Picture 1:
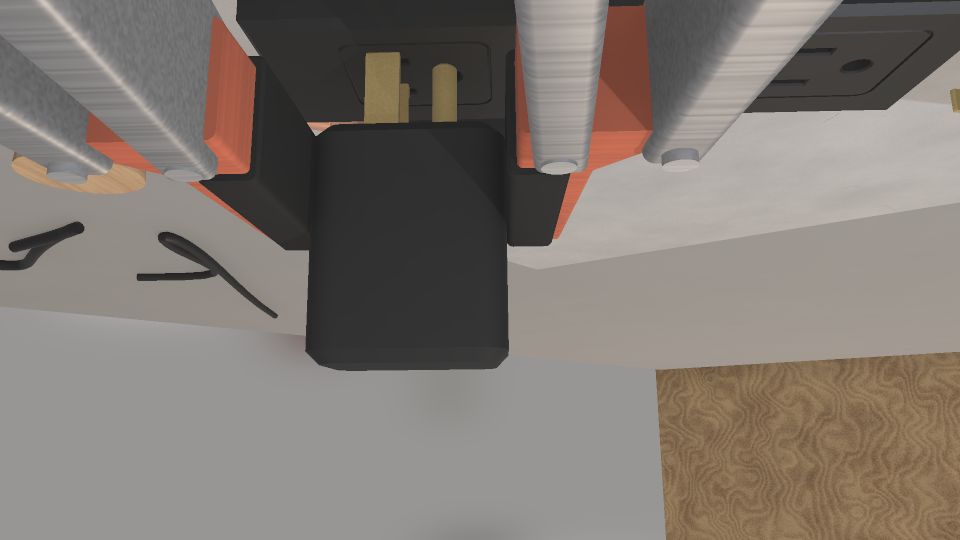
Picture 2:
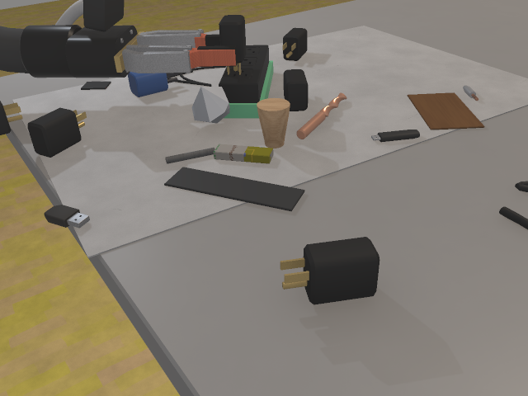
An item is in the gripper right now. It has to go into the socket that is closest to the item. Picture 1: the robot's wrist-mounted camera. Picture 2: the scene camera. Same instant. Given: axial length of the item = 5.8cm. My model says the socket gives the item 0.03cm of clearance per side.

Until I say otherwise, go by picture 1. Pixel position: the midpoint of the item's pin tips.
(414, 68)
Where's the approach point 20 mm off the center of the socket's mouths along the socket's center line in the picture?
(419, 169)
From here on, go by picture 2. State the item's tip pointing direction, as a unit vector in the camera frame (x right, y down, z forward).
[0.03, 0.84, 0.54]
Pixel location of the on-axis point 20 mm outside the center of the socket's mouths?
(239, 55)
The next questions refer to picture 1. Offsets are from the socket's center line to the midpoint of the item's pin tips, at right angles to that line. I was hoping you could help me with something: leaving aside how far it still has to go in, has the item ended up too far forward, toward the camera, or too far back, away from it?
forward
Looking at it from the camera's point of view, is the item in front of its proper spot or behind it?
front
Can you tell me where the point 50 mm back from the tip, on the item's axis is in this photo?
(412, 322)
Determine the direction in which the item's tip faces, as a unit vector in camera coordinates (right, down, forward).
[-0.01, -0.98, 0.20]
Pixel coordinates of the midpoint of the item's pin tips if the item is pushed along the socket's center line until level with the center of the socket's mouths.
(414, 62)
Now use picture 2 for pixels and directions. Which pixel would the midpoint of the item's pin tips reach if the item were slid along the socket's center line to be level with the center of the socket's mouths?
(235, 73)
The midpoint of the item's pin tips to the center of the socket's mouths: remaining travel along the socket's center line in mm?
1.3 mm
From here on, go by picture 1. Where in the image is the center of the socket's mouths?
(419, 77)
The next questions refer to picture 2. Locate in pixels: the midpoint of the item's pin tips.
(235, 72)
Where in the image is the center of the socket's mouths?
(240, 73)
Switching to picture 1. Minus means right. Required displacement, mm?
-1.1 mm
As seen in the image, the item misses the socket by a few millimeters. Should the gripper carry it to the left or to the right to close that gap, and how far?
To the right, 1.1 mm
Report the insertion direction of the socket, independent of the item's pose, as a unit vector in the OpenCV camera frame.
[-0.01, -0.98, 0.21]
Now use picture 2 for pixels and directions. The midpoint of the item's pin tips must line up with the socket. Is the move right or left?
Right
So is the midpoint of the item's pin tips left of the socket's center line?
Yes
